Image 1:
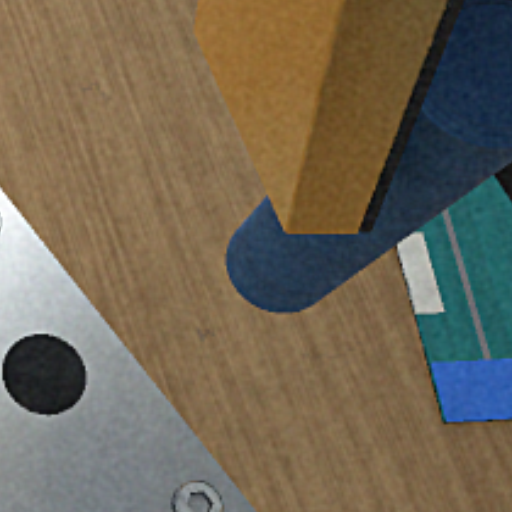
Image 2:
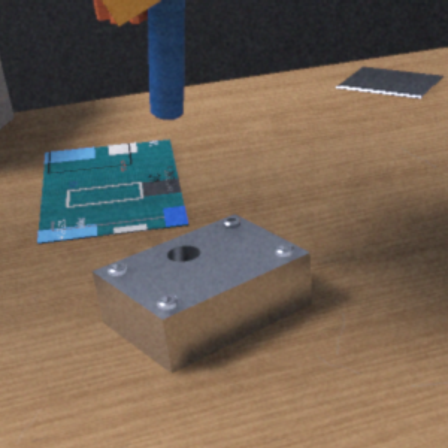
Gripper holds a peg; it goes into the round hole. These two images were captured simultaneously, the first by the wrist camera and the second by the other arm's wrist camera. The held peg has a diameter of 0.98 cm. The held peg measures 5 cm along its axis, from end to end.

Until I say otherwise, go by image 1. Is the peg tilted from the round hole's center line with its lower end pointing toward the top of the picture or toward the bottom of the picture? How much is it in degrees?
up, 7°

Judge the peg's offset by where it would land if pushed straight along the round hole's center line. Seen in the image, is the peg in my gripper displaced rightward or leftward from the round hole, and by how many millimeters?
Rightward, 15.6 mm

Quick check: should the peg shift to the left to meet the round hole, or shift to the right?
It should shift to the left.
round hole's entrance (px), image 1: (44, 373)
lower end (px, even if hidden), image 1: (276, 265)
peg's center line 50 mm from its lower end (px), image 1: (495, 66)
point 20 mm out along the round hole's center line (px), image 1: (76, 320)
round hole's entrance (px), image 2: (183, 253)
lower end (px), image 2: (166, 114)
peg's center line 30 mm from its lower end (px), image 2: (166, 8)
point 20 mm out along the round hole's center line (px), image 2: (175, 192)
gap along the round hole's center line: 37.4 mm
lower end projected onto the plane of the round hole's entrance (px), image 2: (183, 230)
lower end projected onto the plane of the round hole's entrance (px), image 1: (173, 377)
